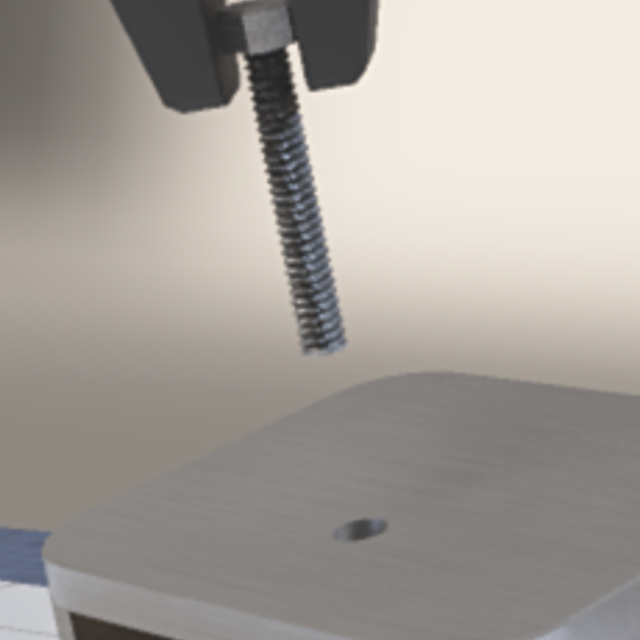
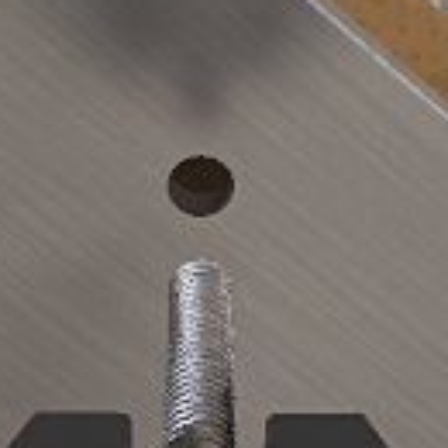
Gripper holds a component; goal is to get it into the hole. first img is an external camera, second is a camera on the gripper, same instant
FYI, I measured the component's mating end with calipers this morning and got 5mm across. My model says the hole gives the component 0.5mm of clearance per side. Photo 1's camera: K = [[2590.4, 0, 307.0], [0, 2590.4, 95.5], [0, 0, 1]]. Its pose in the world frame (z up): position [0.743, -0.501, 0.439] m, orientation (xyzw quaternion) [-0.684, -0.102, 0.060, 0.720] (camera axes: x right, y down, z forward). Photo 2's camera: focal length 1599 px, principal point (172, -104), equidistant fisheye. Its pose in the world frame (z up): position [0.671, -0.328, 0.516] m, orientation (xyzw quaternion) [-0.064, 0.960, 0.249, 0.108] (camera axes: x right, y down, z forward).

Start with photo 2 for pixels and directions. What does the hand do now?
It's lined up and straight, so push it straight in.
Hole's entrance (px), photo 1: (360, 529)
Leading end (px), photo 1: (324, 349)
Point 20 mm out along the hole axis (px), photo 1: (324, 347)
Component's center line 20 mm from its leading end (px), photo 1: (287, 161)
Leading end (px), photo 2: (200, 285)
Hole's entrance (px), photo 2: (200, 186)
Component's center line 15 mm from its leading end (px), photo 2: (199, 382)
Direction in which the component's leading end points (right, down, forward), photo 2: [0.02, -0.23, 0.97]
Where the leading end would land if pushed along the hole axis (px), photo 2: (200, 185)
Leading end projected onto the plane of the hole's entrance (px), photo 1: (360, 530)
